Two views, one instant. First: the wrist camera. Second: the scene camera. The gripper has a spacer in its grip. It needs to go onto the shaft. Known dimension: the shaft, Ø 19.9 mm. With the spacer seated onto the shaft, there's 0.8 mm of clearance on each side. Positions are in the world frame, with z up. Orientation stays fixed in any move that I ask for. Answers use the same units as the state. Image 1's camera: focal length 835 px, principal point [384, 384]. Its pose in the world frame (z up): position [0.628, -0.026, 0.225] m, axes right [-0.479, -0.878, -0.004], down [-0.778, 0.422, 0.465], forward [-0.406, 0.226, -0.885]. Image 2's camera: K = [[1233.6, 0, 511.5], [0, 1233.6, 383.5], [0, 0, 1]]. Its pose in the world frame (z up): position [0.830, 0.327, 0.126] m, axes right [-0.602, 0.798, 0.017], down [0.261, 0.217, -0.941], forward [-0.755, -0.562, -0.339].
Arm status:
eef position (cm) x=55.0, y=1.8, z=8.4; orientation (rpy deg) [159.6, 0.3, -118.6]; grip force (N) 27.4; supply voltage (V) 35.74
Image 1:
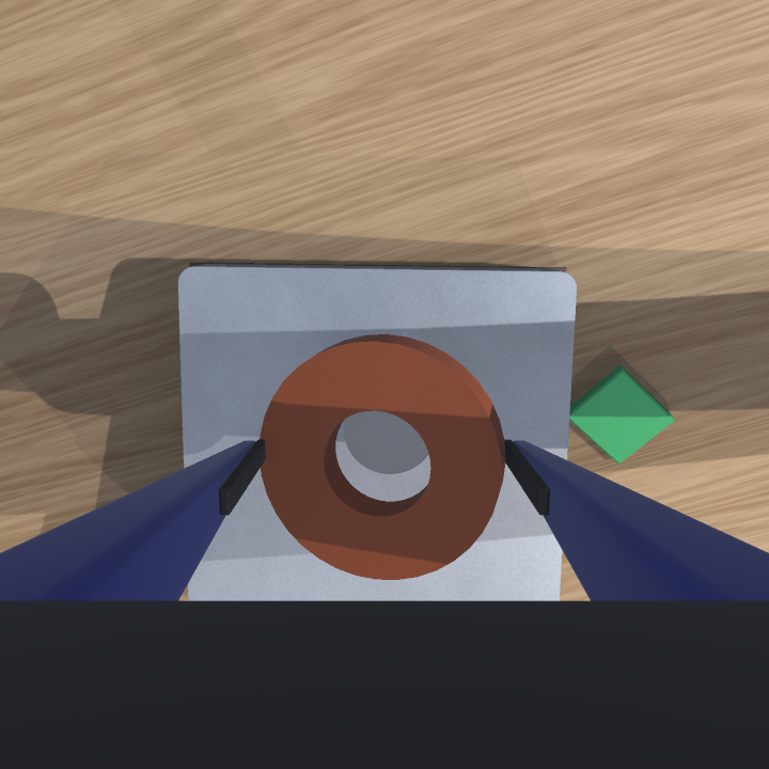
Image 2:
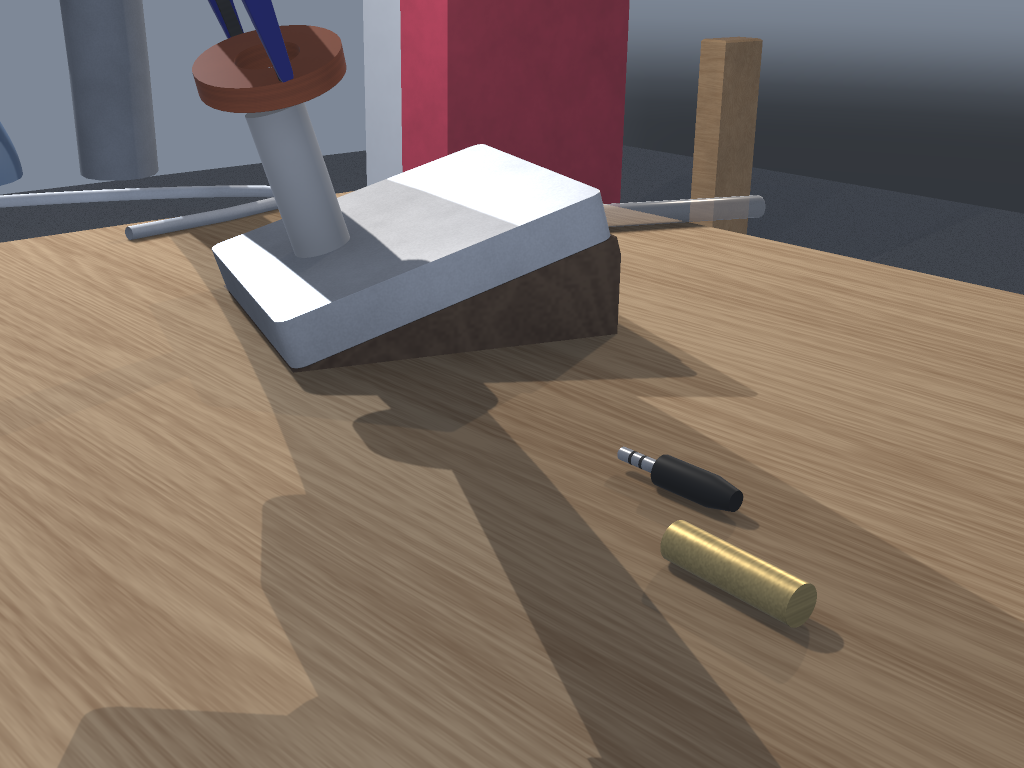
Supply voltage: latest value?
35.74 V
